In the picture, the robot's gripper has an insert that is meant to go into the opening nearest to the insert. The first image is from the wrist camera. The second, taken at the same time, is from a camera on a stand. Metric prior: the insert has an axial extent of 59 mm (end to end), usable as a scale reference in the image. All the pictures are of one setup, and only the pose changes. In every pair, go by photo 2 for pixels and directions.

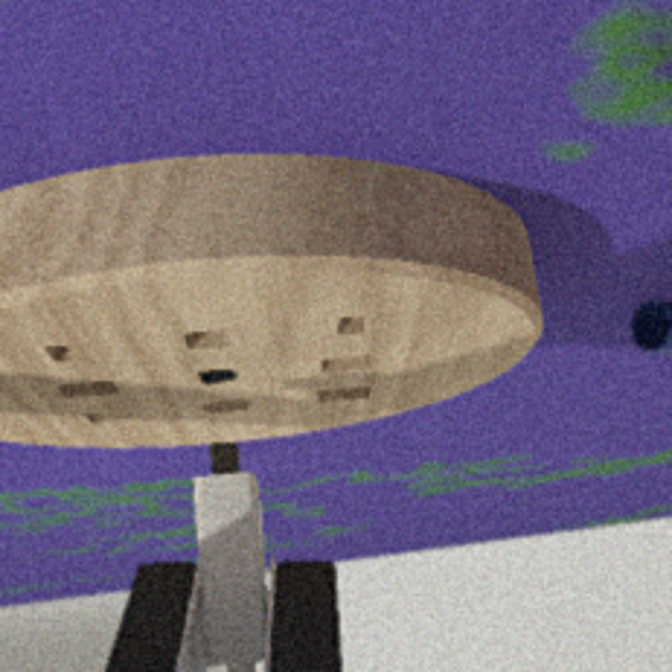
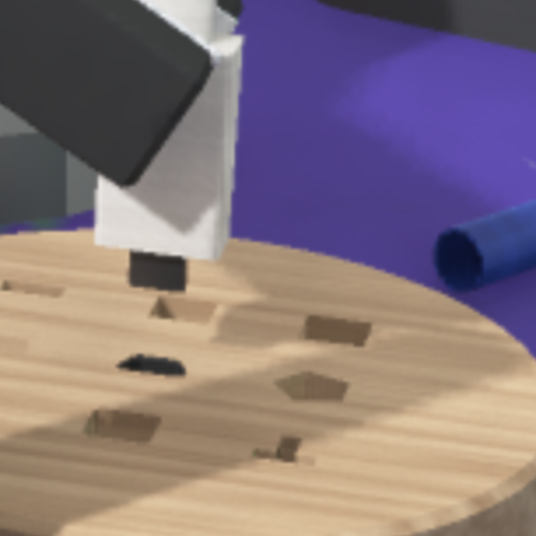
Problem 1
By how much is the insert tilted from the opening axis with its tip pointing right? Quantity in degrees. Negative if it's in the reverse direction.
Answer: 0
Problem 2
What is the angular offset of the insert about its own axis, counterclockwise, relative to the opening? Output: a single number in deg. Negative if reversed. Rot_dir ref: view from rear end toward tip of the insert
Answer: 0
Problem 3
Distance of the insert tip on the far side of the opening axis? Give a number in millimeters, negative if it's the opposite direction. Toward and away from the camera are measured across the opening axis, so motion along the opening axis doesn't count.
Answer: +0.1
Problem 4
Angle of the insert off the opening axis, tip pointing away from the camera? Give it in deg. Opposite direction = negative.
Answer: 0
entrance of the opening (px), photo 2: (154, 365)
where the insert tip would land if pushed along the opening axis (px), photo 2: (154, 364)
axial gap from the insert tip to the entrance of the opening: 10.2 mm

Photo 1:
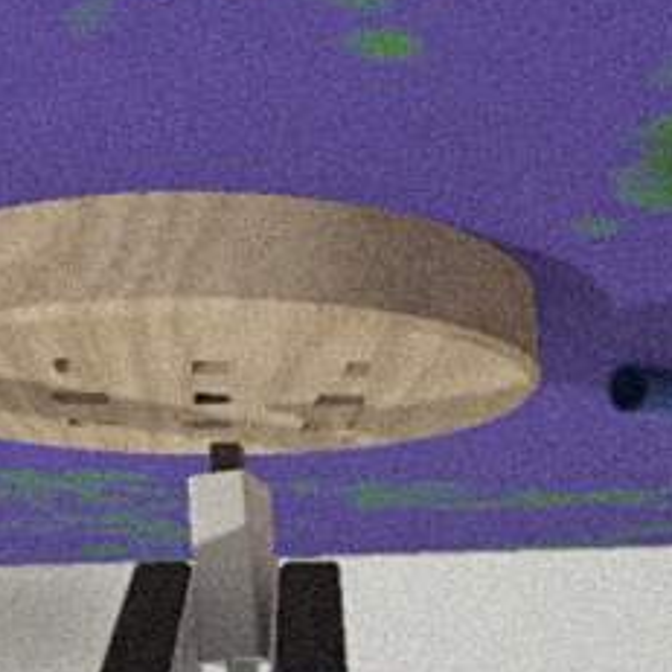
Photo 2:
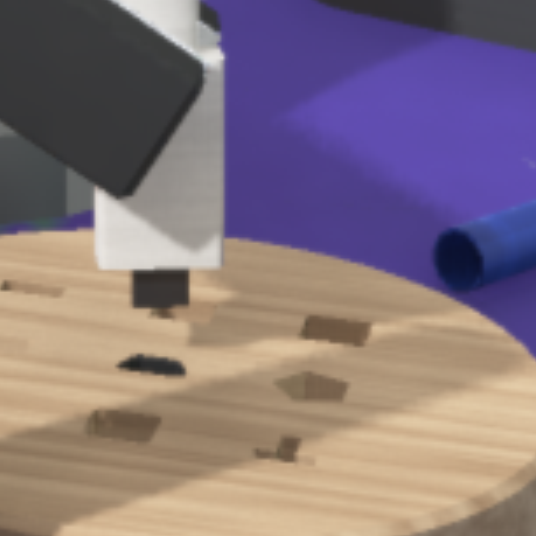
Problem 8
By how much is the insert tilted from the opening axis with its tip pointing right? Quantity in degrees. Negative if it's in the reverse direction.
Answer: +4
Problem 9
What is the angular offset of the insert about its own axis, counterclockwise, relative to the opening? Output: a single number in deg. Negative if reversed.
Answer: +16
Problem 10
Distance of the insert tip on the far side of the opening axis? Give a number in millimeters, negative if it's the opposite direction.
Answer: +2.4
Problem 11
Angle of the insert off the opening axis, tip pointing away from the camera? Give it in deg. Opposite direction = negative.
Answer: -5
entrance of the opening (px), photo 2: (154, 365)
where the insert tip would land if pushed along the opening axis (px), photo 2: (156, 357)
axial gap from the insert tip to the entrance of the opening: 7.0 mm

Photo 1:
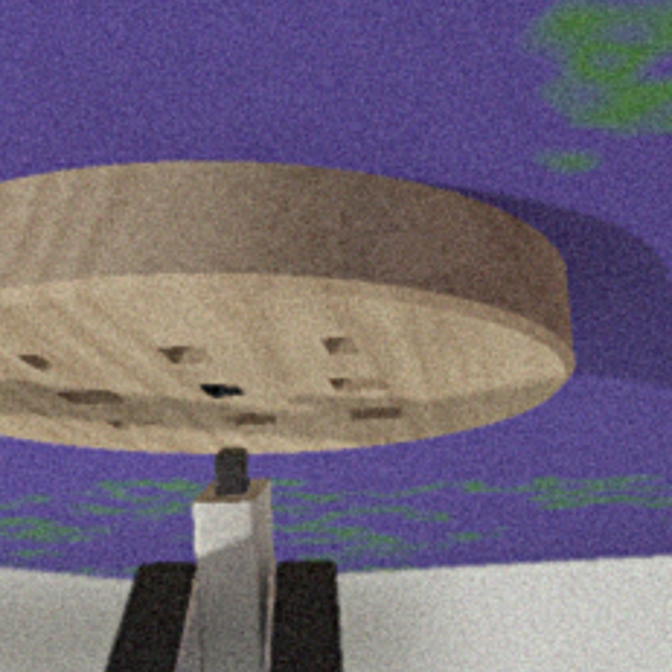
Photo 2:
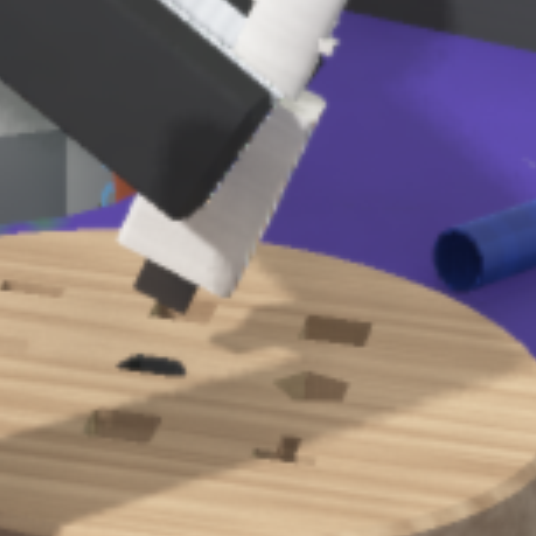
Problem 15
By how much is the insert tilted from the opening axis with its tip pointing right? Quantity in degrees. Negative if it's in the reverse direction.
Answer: -20
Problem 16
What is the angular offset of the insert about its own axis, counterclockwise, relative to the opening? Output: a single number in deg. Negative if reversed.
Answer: -2
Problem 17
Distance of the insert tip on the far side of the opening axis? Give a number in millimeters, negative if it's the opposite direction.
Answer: +1.2
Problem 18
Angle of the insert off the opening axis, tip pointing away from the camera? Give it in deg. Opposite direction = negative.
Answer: +5
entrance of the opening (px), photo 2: (154, 365)
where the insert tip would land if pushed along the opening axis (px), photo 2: (158, 361)
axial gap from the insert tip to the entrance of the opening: 8.3 mm

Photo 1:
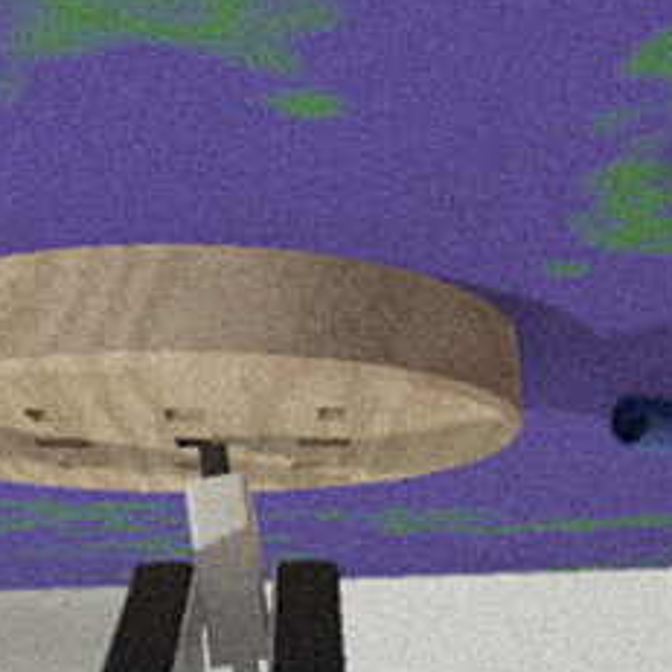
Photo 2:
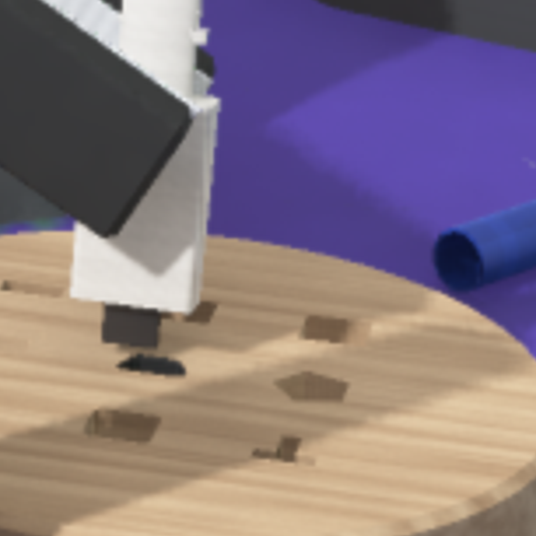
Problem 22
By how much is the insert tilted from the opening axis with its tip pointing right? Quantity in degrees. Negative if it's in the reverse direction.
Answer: -2
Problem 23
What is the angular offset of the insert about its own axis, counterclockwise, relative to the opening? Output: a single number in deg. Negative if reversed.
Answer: +2
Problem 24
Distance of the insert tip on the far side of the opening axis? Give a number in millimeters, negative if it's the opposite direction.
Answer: +3.5
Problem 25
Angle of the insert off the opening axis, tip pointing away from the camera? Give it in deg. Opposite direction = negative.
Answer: -9
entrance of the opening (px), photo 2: (154, 365)
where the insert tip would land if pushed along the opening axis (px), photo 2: (130, 352)
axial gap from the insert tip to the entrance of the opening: 1.3 mm

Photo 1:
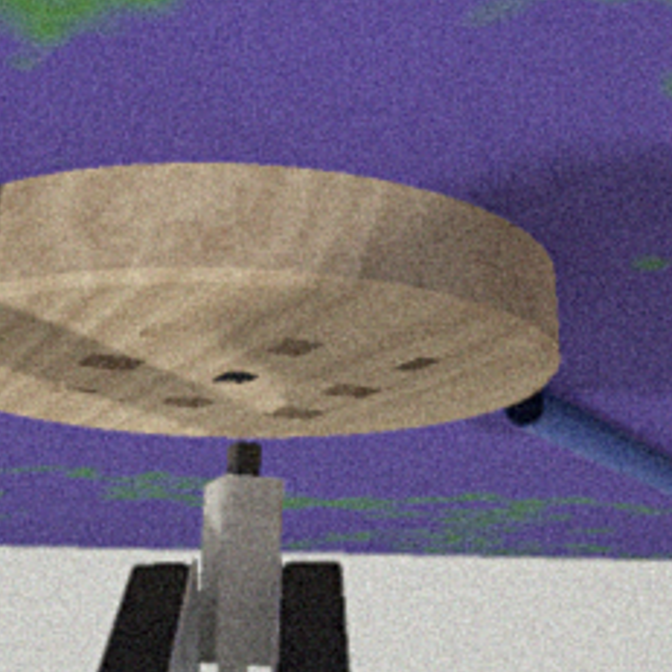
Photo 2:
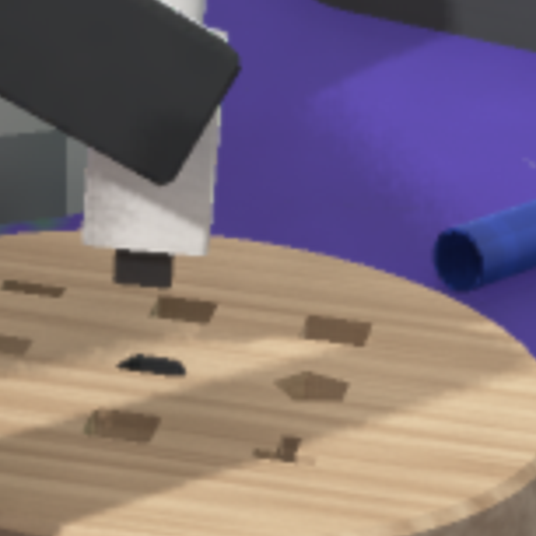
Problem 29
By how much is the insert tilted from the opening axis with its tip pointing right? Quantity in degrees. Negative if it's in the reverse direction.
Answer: -1
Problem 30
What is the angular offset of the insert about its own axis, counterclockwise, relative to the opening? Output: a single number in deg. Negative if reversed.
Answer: +10
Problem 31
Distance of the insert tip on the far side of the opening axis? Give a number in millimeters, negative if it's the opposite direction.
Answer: +1.2
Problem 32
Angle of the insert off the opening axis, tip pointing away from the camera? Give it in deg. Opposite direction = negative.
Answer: +1
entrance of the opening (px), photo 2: (154, 365)
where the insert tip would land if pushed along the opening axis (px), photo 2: (138, 360)
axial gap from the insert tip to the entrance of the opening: 10.2 mm
